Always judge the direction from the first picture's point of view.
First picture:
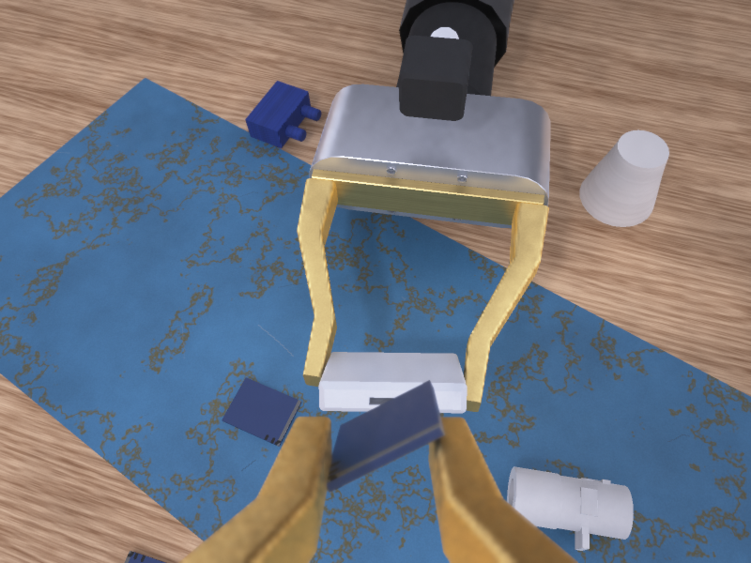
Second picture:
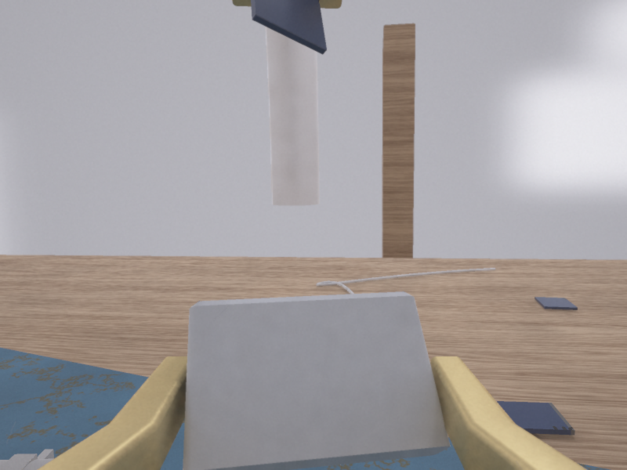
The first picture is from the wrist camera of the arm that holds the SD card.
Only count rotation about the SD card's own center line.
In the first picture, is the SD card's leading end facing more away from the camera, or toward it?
Away
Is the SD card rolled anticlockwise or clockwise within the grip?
Anticlockwise
